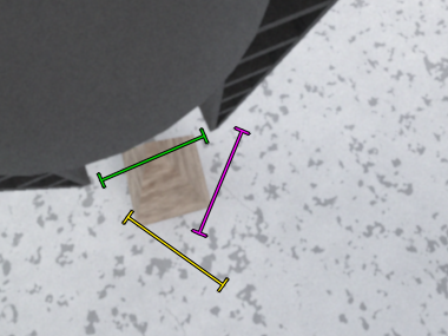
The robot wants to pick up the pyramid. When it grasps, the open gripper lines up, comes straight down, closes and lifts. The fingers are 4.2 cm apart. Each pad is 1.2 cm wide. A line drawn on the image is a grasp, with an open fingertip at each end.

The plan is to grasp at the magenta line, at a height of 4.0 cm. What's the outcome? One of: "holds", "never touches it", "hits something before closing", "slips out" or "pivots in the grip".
never touches it
